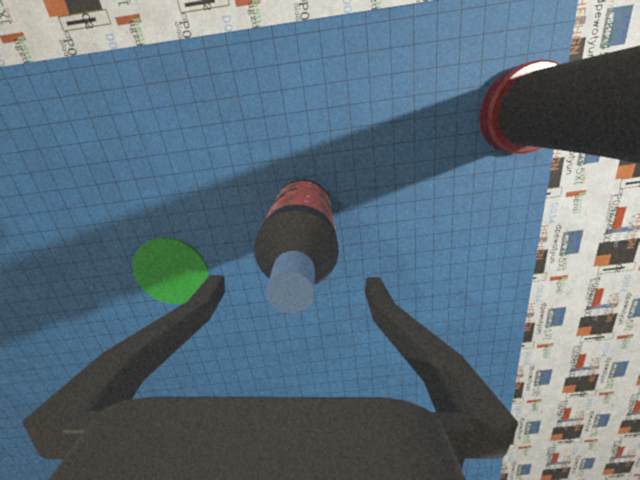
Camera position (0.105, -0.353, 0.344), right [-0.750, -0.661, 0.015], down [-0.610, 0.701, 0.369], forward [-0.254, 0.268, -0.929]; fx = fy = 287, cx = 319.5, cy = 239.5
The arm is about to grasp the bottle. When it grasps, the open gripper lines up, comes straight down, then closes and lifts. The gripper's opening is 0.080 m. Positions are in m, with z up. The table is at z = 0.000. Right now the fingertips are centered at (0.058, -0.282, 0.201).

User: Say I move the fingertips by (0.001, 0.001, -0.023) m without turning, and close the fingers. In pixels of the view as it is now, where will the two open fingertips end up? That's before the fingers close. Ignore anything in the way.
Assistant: (233, 266) and (357, 268)

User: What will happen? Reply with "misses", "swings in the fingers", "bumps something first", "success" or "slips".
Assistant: success

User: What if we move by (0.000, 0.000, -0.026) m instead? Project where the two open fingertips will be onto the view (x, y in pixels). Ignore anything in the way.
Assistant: (236, 263) and (358, 265)

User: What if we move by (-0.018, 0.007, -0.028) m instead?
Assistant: (252, 285) and (369, 287)

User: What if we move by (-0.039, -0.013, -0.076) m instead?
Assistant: (299, 254) and (394, 255)

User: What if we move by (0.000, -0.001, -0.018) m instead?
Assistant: (234, 268) and (362, 269)

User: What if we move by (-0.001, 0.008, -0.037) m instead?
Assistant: (234, 265) and (349, 266)

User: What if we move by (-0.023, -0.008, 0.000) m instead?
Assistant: (265, 297) and (402, 299)

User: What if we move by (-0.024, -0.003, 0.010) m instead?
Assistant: (258, 314) and (402, 316)

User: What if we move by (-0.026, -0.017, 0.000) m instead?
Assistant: (279, 290) and (417, 292)
